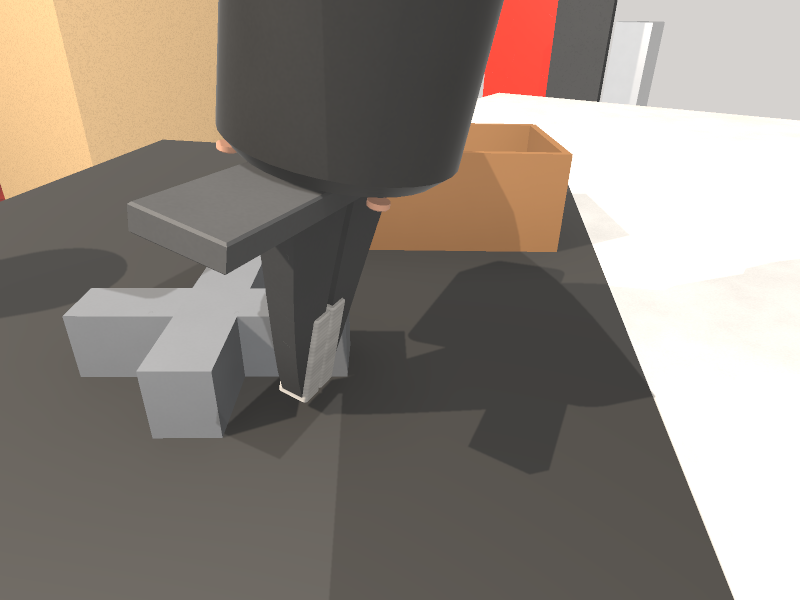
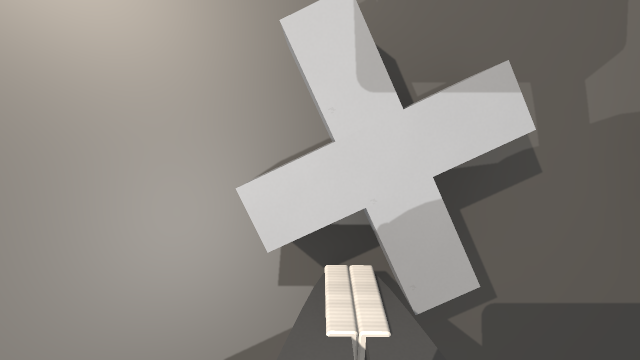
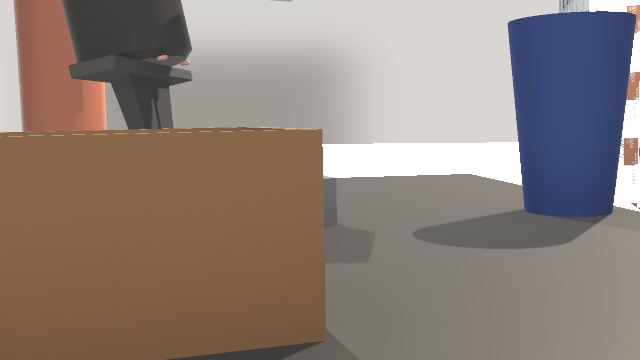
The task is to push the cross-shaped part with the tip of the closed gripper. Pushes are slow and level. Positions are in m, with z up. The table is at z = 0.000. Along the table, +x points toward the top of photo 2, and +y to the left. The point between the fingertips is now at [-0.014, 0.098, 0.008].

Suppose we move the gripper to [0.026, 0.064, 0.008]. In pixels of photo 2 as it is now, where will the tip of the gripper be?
[456, 155]

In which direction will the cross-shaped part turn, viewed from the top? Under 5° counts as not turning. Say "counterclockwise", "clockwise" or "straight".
counterclockwise
